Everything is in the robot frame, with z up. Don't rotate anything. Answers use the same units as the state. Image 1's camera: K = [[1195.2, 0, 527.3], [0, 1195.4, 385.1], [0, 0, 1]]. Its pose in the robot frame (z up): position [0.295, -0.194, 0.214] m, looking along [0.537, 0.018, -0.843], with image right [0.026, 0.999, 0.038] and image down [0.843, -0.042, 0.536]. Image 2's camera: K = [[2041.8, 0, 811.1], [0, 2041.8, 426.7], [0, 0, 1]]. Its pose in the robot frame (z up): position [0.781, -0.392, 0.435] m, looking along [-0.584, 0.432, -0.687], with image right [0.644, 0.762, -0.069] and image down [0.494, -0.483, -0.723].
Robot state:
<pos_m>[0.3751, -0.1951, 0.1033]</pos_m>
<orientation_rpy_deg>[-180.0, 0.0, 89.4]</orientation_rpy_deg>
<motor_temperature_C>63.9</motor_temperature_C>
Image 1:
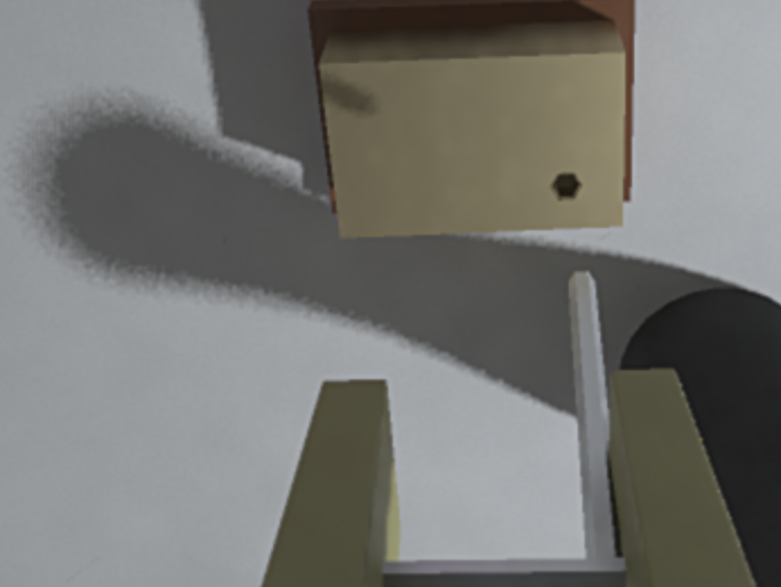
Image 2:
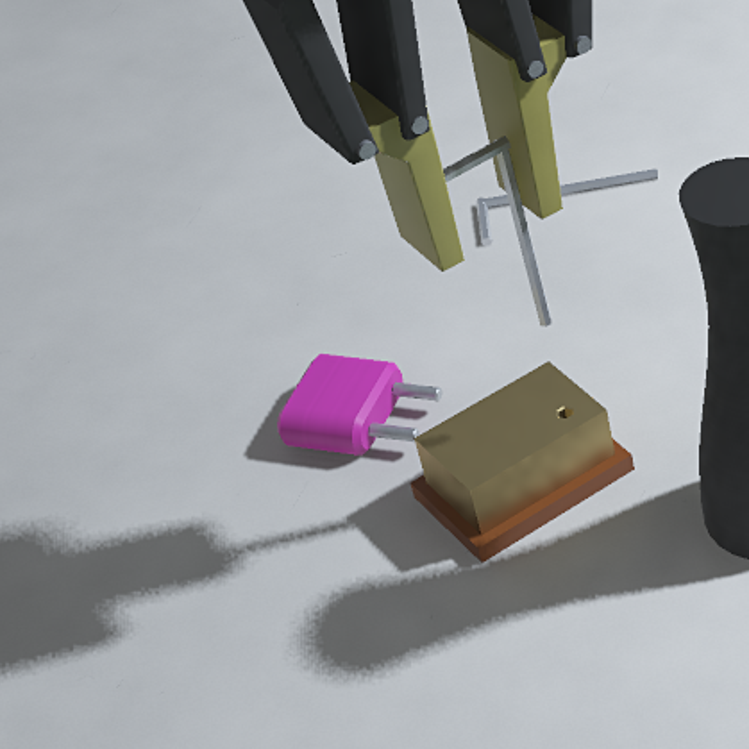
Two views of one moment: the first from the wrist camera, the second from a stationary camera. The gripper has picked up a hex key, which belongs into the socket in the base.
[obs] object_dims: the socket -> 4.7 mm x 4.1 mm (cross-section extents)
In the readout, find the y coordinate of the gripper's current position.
-0.1951

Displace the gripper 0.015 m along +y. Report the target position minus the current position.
[0.0000, 0.0150, 0.0000]
